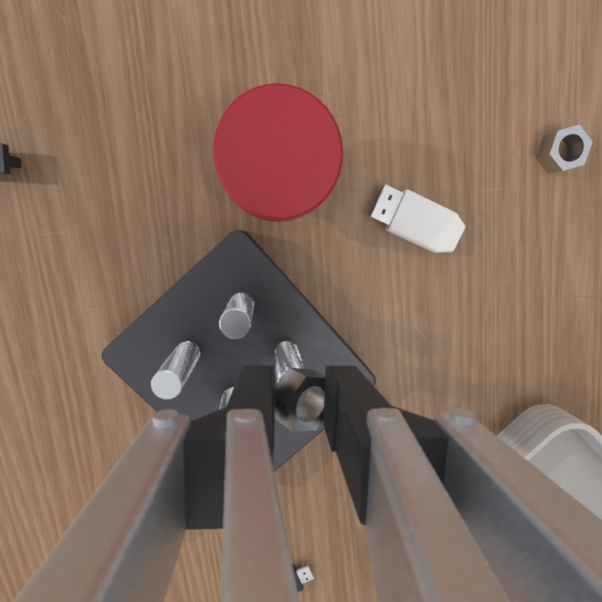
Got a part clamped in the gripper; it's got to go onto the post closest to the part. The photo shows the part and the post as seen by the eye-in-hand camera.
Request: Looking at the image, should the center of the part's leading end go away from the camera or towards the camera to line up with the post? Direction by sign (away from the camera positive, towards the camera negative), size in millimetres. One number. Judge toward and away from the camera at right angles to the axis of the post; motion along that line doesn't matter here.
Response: 0

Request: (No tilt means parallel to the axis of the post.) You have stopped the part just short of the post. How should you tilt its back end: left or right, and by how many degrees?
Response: Left, 31°

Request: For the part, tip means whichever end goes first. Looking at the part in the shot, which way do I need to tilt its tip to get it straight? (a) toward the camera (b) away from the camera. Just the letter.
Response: b

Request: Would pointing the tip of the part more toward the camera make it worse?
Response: Yes

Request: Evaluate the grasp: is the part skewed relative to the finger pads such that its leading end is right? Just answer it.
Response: no

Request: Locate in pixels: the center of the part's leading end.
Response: [293, 393]

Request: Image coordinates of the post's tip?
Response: [292, 384]

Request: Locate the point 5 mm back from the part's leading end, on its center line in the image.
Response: [303, 399]

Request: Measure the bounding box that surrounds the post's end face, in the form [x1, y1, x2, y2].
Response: [277, 370, 307, 398]

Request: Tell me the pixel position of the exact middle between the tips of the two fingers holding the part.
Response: [299, 395]

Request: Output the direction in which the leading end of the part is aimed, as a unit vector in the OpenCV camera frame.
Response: [-0.59, -0.18, 0.79]

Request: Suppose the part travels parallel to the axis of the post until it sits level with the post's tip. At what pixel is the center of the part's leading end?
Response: [292, 385]
